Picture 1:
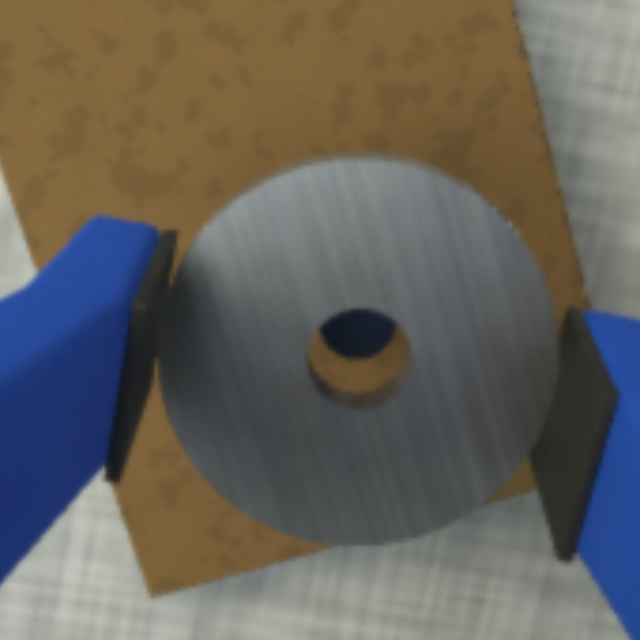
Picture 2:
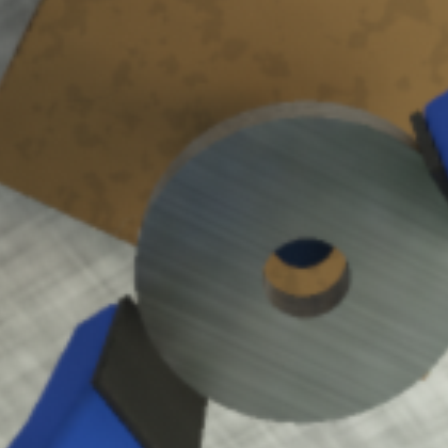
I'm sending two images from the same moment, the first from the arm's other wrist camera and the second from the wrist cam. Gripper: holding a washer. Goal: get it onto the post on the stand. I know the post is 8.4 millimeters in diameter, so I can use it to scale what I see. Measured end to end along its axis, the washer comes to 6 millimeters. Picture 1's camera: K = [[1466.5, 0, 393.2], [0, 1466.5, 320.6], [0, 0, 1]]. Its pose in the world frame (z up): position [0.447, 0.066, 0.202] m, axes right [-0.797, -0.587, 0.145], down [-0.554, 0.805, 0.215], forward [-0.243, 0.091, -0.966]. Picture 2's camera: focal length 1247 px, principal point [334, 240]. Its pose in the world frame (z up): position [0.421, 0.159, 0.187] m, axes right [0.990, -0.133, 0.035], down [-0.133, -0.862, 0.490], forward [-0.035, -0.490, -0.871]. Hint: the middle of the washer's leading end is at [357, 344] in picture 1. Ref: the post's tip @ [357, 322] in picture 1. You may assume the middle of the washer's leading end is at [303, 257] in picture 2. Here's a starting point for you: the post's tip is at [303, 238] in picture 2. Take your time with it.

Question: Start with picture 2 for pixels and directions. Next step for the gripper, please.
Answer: It's lined up and straight, so push it straight on.
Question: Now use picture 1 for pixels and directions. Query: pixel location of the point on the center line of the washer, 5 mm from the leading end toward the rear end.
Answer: [359, 357]
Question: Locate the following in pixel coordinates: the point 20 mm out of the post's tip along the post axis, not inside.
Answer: [363, 374]
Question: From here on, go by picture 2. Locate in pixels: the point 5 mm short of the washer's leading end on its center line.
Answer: [306, 275]
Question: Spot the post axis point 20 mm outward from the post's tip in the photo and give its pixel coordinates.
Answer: [314, 312]
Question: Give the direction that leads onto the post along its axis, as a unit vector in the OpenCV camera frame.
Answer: [-0.08, -0.41, 0.91]
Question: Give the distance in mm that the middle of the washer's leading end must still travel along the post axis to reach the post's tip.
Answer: 6.8 mm
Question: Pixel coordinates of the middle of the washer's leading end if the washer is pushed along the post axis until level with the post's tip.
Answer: [300, 234]
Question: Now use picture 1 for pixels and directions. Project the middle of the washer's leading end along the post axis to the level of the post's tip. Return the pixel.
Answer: [356, 328]
